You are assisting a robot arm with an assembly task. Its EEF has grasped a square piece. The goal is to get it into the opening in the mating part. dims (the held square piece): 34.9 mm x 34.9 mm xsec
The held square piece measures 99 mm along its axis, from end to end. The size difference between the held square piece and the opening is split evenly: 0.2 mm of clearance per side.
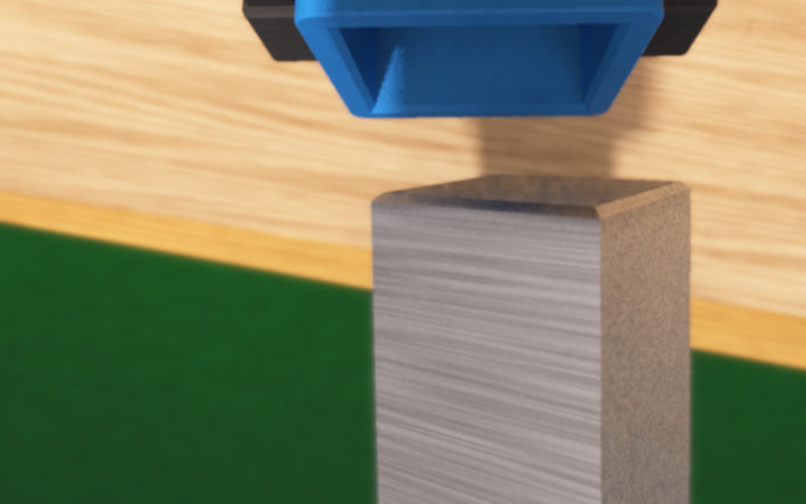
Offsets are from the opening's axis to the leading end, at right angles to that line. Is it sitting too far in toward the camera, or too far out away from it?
Too far out away from it

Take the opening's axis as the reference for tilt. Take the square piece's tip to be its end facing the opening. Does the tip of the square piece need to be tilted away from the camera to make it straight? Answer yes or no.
yes

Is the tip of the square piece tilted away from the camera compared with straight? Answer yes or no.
no

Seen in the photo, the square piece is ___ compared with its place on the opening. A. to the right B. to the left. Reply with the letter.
A

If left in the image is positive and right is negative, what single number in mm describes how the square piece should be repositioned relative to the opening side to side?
+8 mm

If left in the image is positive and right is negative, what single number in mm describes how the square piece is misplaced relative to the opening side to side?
-8 mm
